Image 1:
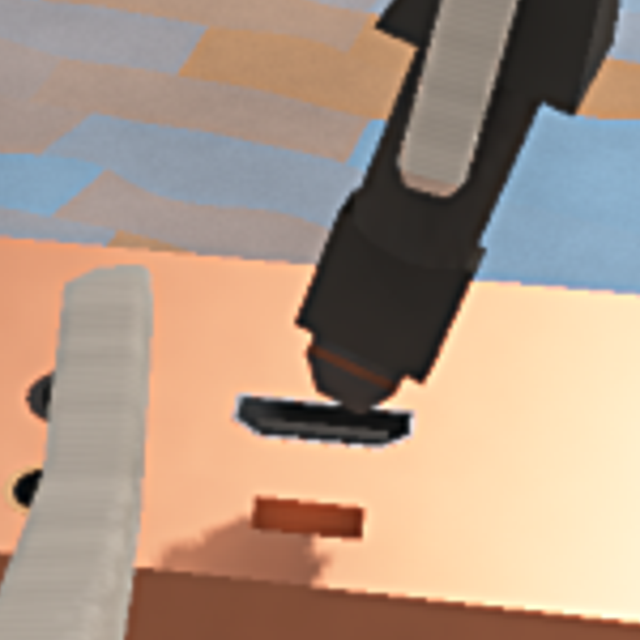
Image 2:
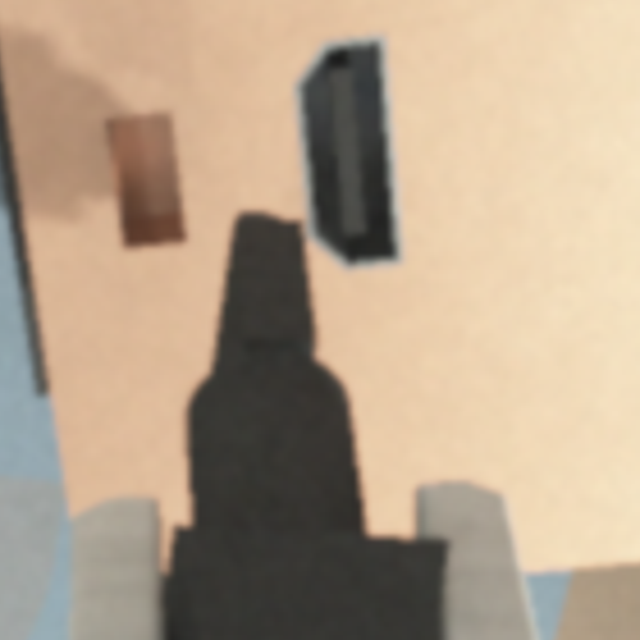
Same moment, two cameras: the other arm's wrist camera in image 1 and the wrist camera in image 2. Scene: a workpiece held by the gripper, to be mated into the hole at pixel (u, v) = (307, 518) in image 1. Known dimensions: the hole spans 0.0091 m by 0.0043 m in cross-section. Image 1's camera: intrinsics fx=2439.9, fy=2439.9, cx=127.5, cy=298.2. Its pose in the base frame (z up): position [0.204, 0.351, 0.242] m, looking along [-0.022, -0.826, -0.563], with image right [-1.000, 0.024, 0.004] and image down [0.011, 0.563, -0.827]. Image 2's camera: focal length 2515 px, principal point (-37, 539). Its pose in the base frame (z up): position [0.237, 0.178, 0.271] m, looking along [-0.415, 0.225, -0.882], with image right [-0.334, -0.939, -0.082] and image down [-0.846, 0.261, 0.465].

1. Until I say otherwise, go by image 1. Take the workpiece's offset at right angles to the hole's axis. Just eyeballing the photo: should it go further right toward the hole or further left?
It should go further left.
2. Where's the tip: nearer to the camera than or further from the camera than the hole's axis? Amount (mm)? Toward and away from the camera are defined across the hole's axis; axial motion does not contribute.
6.3 mm further
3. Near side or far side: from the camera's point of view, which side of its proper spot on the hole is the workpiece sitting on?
Far side
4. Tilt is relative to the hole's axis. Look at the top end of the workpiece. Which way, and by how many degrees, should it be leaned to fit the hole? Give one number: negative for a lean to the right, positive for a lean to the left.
+16°
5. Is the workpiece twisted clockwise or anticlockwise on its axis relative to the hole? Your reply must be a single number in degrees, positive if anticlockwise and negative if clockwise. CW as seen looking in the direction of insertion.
-13
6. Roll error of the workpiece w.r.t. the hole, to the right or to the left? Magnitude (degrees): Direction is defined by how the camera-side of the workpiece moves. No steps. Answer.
13° left
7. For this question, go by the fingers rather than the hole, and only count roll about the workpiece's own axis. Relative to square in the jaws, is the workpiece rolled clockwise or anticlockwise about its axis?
Clockwise
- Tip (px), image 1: (341, 398)
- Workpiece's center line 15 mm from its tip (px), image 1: (403, 253)
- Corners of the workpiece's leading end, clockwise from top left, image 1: (321, 383), (366, 404), (361, 414), (315, 393)
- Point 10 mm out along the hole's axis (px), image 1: (313, 419)
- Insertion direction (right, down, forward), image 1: [0.00, 0.83, 0.56]
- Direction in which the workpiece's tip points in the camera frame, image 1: [-0.27, 0.78, 0.57]
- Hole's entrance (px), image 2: (146, 181)
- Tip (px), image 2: (249, 237)
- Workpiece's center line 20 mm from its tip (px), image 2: (270, 448)
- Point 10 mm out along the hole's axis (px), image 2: (143, 236)
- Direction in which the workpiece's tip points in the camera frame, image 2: [0.02, -0.68, 0.73]
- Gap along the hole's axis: 7.6 mm
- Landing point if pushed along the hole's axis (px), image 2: (247, 195)
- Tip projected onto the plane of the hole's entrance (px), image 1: (336, 472)
